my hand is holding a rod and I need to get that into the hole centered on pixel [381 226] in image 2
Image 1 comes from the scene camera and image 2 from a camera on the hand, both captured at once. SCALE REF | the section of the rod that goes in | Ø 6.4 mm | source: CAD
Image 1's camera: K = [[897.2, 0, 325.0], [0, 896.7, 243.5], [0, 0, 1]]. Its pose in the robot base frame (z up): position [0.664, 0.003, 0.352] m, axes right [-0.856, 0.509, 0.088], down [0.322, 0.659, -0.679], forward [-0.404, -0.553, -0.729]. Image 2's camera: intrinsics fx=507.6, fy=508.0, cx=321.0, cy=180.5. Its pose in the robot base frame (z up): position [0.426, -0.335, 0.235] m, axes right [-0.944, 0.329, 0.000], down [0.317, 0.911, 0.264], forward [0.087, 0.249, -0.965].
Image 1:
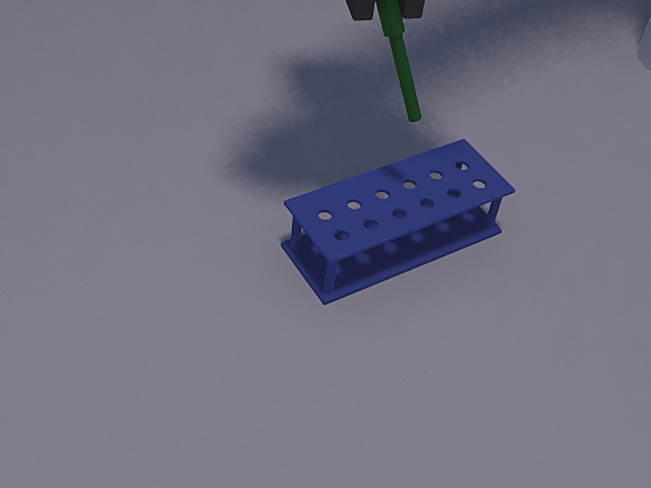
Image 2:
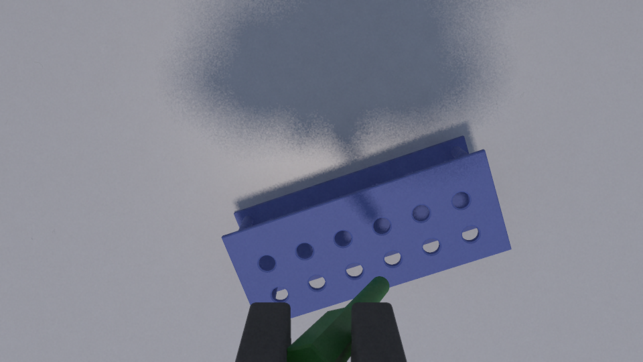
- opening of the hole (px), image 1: (409, 183)
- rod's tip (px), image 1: (415, 118)
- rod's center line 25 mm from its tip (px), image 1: (404, 72)
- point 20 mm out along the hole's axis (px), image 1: (415, 154)
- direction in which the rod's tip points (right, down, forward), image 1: [0.26, 0.77, 0.59]
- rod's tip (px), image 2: (380, 285)
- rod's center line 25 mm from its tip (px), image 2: (362, 305)
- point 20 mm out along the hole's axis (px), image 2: (387, 244)
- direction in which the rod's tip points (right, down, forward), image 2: [0.31, -0.03, 0.95]
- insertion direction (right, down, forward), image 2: [0.00, -0.26, 0.96]
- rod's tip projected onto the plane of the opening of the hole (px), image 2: (367, 234)
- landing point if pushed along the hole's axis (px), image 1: (400, 188)
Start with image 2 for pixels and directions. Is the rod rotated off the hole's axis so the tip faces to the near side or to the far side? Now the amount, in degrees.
18° to the far side
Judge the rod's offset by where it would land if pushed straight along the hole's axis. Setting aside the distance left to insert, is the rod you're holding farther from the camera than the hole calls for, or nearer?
Farther
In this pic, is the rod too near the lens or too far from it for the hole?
Too far
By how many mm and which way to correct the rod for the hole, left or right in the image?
6.7 mm right
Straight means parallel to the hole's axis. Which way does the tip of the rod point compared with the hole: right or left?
Right
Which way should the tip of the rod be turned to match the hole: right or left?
Left
